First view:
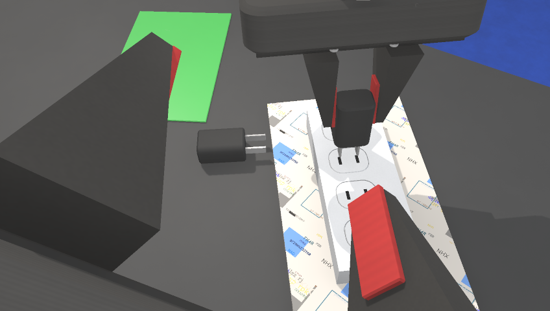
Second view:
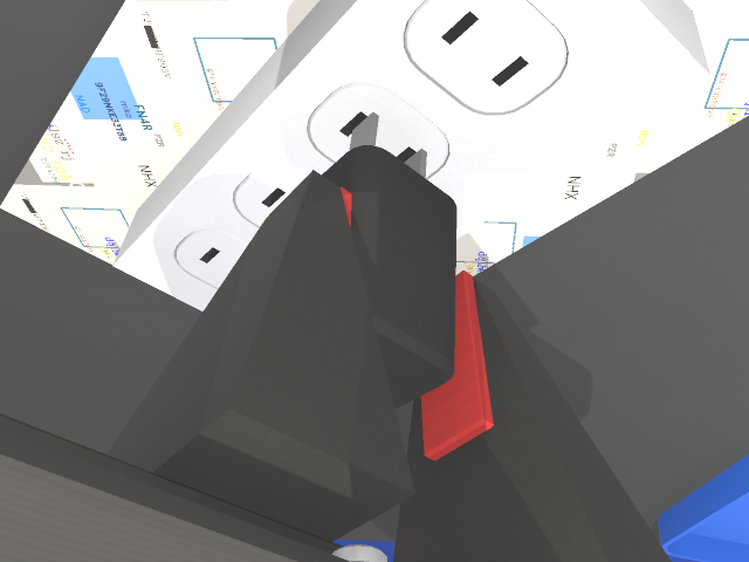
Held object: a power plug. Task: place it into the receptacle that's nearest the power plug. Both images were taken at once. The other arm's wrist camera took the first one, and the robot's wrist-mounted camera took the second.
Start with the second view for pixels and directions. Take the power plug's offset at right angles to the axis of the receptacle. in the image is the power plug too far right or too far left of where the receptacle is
too far right
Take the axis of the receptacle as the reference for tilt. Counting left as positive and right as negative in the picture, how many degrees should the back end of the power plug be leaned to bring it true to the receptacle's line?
2°
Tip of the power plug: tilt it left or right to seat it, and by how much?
Right by 2°
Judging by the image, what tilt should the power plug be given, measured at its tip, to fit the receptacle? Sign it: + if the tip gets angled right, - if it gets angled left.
2°
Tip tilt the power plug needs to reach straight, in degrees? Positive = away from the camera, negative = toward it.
-2°
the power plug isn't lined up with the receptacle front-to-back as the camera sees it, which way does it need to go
back, away from the camera
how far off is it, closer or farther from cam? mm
closer, 3.2 mm
